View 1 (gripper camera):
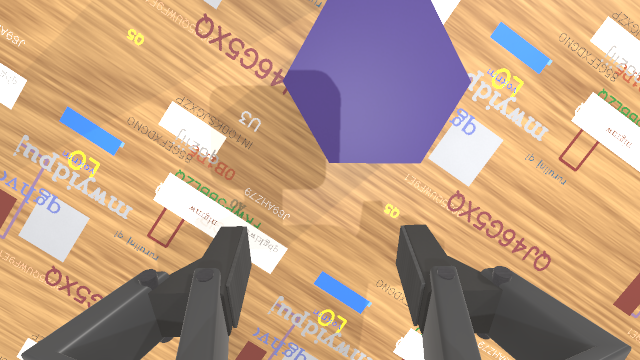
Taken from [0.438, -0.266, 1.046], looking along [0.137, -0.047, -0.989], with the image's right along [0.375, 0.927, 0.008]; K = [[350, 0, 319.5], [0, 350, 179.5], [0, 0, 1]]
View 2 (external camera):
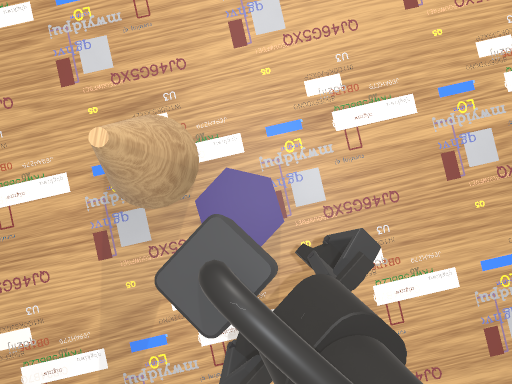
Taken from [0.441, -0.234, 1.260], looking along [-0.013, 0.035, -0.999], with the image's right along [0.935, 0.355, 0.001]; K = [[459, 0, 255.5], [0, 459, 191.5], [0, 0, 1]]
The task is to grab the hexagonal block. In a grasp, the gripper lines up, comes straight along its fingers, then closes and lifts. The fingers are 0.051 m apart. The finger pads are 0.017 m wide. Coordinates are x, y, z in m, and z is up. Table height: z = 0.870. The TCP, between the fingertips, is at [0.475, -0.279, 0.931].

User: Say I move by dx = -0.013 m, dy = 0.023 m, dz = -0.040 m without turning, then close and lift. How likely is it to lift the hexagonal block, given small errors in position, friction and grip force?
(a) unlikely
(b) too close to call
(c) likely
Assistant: a
